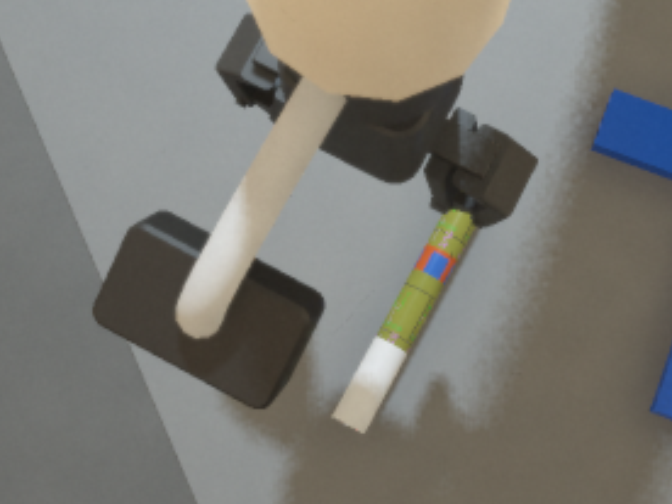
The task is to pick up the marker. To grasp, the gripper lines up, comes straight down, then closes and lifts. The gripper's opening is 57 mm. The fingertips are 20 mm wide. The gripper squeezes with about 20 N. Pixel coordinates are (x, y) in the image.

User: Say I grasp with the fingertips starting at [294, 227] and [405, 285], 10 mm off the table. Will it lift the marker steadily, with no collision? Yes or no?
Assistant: No
